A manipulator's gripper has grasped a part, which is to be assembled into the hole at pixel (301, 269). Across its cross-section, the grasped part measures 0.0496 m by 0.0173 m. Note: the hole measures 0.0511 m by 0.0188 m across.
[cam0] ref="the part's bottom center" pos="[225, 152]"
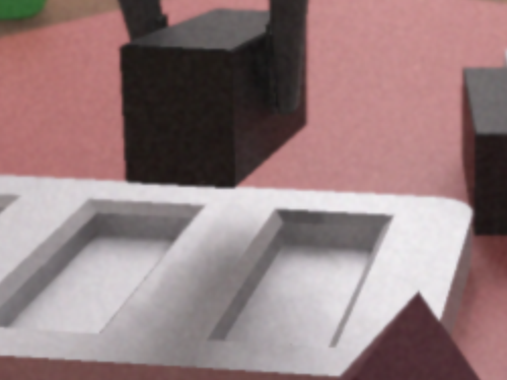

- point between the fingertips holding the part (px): [224, 108]
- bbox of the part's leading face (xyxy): [128, 122, 305, 189]
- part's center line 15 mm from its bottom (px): [223, 65]
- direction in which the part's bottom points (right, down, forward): [-0.03, 0.96, 0.28]
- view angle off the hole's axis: 67°
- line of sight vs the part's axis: 77°
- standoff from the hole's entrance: 16.2 mm
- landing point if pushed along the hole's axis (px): [230, 240]
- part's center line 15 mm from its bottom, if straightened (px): [220, 67]

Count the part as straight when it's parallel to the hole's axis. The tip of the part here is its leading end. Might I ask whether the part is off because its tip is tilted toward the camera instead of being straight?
Yes

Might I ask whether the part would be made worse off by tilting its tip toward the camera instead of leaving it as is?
Yes

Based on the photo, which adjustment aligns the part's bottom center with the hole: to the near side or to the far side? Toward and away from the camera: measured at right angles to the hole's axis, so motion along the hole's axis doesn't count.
near side

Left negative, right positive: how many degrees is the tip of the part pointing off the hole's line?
-2°

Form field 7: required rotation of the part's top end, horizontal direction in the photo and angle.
Left, 2°

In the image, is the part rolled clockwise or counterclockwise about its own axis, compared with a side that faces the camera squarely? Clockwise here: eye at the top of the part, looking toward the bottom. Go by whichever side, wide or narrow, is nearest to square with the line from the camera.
clockwise
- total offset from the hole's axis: 18.7 mm
